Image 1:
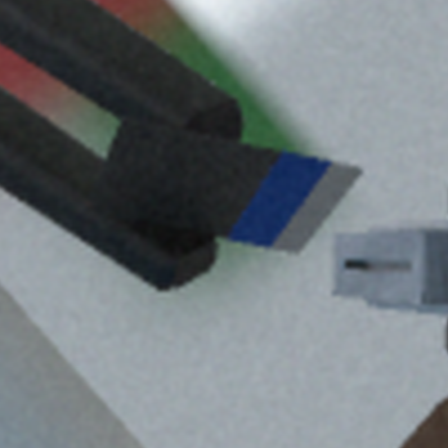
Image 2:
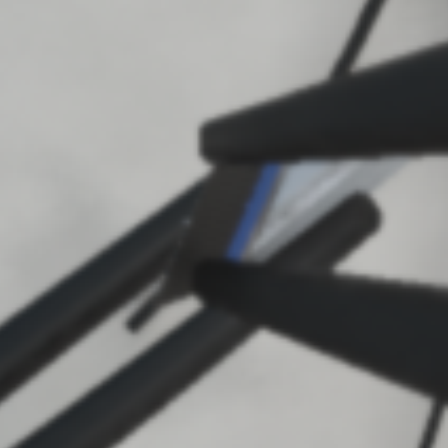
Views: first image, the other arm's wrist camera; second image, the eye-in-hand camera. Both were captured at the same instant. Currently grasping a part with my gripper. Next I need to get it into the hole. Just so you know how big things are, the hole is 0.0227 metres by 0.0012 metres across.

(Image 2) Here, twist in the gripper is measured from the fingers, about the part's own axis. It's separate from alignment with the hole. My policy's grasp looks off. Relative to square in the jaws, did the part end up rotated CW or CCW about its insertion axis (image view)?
CW

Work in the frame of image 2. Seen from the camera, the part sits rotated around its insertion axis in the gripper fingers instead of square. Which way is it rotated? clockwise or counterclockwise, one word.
clockwise

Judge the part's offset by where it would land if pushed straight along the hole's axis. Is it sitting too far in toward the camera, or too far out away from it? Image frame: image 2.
Too far in toward the camera

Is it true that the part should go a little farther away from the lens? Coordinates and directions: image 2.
Yes

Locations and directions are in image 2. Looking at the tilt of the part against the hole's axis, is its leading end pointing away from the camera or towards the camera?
Away

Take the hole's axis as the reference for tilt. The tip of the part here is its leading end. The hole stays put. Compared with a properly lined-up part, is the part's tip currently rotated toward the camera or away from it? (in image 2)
The tip is rotated 7° away from the camera.

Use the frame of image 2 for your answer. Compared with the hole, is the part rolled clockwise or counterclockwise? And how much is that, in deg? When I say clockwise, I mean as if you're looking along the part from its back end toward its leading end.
Counterclockwise, 26 degrees

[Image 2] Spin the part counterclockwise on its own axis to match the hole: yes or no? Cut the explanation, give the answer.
No

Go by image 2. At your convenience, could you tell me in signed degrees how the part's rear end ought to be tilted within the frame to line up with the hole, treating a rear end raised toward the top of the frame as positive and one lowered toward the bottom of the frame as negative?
+6°

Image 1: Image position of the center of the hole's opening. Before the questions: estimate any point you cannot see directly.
[374, 265]

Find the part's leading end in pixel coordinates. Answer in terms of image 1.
[329, 213]

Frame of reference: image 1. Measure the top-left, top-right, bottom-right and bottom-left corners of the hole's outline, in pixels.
[342, 260], [410, 261], [410, 271], [342, 269]

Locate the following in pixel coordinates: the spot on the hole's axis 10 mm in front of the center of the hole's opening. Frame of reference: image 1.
[298, 263]

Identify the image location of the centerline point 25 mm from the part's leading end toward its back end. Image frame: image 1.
[132, 173]

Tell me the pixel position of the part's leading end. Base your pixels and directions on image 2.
[265, 217]

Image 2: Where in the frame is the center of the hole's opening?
[259, 188]

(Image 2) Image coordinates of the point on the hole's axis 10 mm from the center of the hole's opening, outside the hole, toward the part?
[227, 186]

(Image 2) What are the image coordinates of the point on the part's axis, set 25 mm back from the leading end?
[193, 236]

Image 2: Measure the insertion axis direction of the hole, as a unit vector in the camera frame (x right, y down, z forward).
[0.65, -0.01, 0.76]

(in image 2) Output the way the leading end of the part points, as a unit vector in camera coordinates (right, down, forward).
[0.55, -0.12, 0.82]

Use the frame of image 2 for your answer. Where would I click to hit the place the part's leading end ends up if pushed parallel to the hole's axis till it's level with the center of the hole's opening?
[283, 217]

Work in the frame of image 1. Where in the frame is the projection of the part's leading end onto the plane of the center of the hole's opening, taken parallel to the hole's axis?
[372, 215]
